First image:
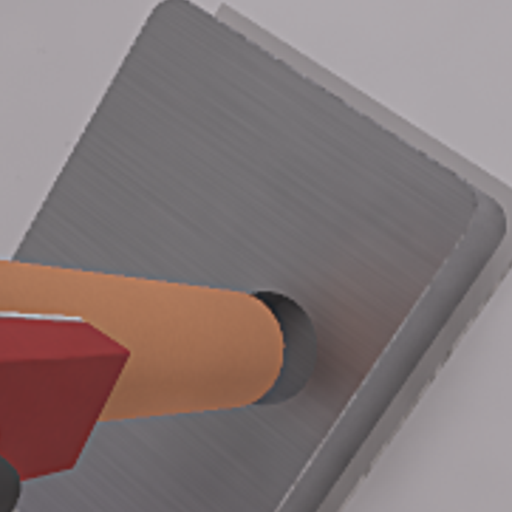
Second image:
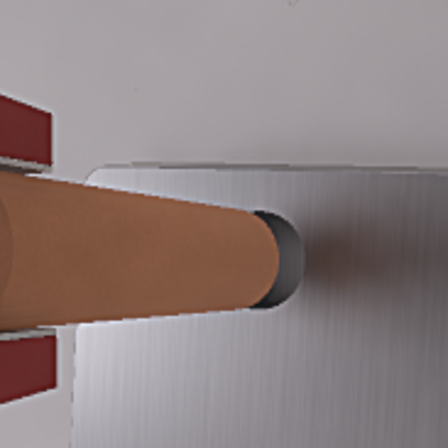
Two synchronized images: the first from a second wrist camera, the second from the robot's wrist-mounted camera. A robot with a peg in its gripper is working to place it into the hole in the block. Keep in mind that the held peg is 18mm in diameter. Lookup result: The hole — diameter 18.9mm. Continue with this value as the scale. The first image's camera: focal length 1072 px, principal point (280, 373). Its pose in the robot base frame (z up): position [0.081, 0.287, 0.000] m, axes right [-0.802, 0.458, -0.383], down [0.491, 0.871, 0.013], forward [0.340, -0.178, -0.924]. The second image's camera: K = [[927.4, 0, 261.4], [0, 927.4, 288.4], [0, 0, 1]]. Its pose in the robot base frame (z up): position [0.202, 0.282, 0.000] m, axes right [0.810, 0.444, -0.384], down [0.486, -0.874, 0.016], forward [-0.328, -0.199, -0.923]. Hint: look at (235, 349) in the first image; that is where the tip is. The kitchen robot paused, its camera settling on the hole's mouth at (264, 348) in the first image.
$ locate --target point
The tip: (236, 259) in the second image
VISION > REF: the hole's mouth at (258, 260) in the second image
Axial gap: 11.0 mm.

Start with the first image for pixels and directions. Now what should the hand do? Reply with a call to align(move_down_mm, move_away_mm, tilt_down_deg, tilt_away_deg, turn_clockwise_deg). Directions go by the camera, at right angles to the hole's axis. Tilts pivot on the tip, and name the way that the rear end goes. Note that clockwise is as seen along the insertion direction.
align(-0.3, -0.1, 0, 0, 0)
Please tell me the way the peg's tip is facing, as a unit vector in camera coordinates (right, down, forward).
[0.38, -0.01, 0.92]
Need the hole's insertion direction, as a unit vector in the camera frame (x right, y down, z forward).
[0.38, -0.01, 0.92]
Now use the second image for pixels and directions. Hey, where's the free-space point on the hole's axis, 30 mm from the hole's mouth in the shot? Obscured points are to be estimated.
(186, 258)
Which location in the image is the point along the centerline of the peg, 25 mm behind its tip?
(170, 257)
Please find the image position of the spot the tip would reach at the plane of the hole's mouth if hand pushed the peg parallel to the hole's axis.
(259, 260)
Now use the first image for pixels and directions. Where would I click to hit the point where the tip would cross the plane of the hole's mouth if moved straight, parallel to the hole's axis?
(263, 350)
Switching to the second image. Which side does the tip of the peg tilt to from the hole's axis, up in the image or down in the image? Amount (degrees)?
0 deg
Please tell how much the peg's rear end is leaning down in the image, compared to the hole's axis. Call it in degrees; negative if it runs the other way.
0
